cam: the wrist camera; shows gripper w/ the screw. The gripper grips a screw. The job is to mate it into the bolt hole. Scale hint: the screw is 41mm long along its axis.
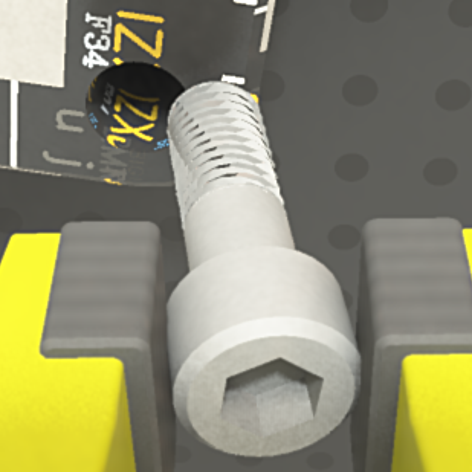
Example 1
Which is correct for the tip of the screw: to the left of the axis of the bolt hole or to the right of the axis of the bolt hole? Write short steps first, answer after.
Tip at (213, 120), bolt hole at (138, 108)
Gap along the axis ≈ 2.6 mm
Pushed straight in, it lands at (214, 107)
Its miss has a component of 75.3 px right
Scale that way ≈ 9.47 px/mm
Offset = 75.3 / 9.47 = 8.0 mm
Final answer: right
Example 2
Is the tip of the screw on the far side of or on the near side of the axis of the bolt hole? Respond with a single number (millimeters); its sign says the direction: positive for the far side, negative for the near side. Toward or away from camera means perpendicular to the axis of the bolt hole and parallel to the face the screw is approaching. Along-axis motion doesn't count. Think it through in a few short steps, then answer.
Tip at (213, 120), bolt hole at (138, 108)
Gap along the axis ≈ 2.6 mm
Pushed straight in, it lands at (214, 107)
Its miss has a component of 14.1 px to the near side
Scale that way ≈ 8.03 px/mm
Offset = 14.1 / 8.03 = 1.8 mm
Final answer: -1.8
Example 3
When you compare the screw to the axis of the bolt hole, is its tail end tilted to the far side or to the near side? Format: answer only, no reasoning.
near side
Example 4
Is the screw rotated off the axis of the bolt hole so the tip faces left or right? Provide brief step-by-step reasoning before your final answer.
Tip at (213, 120)
30 mm back along its center line: (252, 307)
If it were straight, that would be at (192, 312)
The difference has a component of 58.5 px right
At about 11.6 px/mm, that's 58.5 / 11.6 = 5.0 mm
Its tail end leans asin(5.0 / 30) = 10° that way, so its tip points left
Final answer: left
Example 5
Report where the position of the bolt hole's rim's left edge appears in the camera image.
(85, 99)
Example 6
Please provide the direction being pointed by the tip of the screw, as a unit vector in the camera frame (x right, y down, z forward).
[-0.14, -0.66, 0.74]
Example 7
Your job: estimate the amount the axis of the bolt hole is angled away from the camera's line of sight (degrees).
33°
